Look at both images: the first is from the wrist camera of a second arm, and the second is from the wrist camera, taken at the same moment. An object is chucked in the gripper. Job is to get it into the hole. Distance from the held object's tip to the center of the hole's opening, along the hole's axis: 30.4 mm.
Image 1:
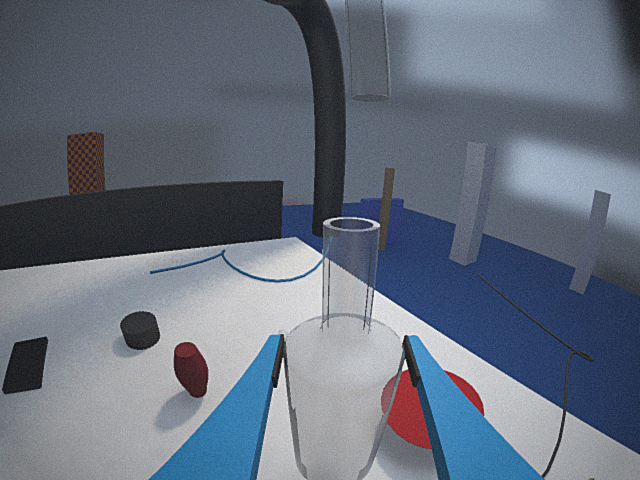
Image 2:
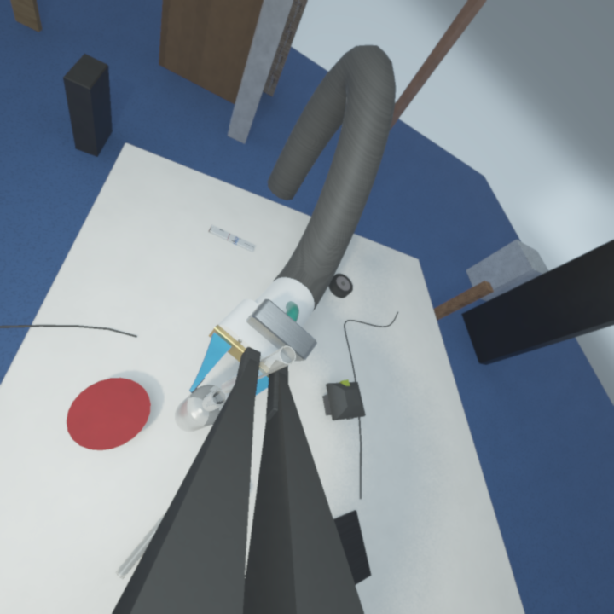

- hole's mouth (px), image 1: (351, 223)
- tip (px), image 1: (370, 98)
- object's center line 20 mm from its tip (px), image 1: (366, 24)
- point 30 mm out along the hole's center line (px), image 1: (354, 100)
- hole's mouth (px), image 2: (219, 397)
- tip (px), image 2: (227, 386)
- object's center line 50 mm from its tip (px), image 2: (252, 373)
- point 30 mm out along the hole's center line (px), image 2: (229, 391)
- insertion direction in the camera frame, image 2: [-0.51, 0.41, 0.75]
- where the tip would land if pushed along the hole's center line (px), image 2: (217, 393)
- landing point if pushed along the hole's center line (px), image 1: (366, 225)

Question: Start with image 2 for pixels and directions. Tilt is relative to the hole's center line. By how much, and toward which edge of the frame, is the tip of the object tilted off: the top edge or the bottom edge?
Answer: 2° toward the top edge

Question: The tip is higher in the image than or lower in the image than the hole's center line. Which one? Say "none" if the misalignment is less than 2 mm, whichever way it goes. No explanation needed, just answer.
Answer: higher

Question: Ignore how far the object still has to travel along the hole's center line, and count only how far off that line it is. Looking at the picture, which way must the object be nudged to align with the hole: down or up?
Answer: Down

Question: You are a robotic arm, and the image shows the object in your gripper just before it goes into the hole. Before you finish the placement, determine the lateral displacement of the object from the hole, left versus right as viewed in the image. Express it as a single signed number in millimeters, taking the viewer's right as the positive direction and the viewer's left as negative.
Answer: -2 mm

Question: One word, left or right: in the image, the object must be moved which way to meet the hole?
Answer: right
